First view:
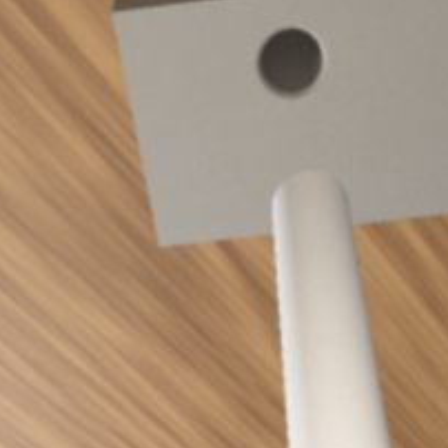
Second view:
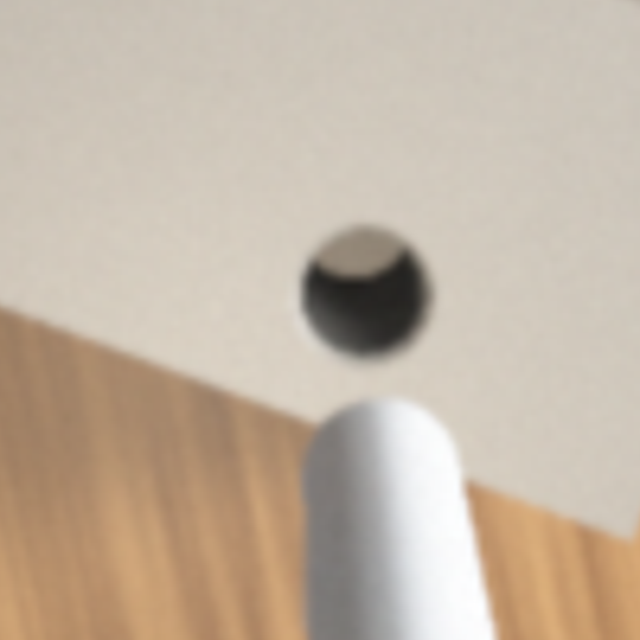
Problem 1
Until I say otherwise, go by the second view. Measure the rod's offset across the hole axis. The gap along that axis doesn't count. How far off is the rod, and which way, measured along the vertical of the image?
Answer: 0.9 mm toward the bottom

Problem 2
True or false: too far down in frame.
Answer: True
